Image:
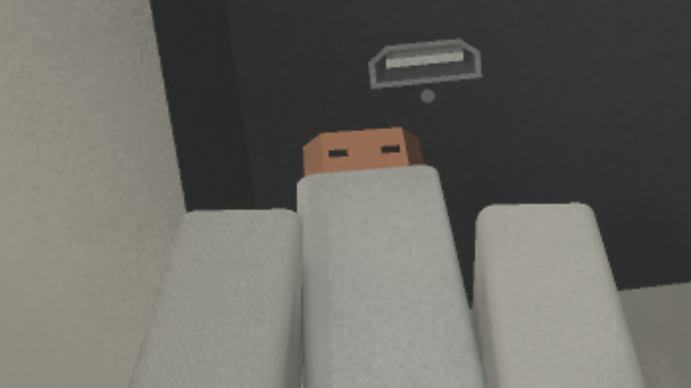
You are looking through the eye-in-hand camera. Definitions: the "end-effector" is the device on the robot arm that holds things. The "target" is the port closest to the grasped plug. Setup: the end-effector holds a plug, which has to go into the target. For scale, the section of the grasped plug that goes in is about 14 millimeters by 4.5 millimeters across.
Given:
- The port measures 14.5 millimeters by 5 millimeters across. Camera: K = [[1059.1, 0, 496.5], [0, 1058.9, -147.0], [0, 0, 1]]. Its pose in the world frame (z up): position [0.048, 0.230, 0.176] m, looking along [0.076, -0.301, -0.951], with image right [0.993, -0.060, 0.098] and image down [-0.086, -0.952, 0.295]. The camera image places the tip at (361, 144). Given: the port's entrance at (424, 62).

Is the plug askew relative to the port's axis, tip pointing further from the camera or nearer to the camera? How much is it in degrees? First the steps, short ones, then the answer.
If it were straight, the plug would be seen about 32° from end-on
It's seen about 38° from end-on
Its tail end leans 38 - 32 = 6° further from the camera, so its tip points nearer to the camera
Answer: 6 degrees nearer

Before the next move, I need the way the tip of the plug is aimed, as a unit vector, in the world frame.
[-0.10, 0.10, -0.99]

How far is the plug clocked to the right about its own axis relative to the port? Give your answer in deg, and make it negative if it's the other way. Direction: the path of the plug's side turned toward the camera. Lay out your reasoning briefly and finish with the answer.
Across its tip, its midline runs from (303, 148) to (417, 139)
Matched to the port, that would run from (303, 153) to (417, 134)
So it's rolled about 6° to the right
Answer: +6

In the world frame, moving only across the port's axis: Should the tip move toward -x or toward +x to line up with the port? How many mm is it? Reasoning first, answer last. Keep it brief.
Move to the right ≈ 8.6 mm, along [1.00, -0.08, 0.00]
Move further from the camera ≈ 1.4 mm, along [-0.08, -1.00, 0.00]
x: 8.6 × 1.0 + 1.4 × -0.08 = 8.5 mm
Answer: 8.5 mm +x

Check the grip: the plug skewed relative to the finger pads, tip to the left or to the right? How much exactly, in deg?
6 degrees left

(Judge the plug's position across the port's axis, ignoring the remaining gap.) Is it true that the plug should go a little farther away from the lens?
Yes

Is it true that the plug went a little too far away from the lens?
No

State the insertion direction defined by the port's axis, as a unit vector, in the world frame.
[0.00, 0.00, -1.00]

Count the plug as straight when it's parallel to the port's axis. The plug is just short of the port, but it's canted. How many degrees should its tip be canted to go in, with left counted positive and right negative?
-6°

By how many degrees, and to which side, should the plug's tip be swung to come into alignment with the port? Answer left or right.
6 degrees, right

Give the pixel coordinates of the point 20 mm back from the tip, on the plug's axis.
(377, 263)

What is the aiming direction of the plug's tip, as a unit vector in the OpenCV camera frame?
[-0.20, -0.38, 0.90]

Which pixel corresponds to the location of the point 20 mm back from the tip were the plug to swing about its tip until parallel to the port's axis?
(356, 250)

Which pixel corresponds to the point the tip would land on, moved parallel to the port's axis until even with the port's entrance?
(364, 56)
